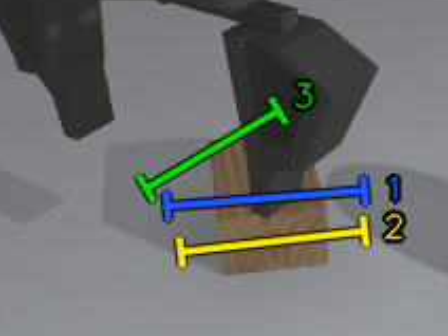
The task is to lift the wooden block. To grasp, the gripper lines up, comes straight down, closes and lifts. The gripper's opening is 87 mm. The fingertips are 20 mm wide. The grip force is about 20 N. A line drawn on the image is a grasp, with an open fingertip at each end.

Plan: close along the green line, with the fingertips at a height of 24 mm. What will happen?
It slips out as the fingers close.
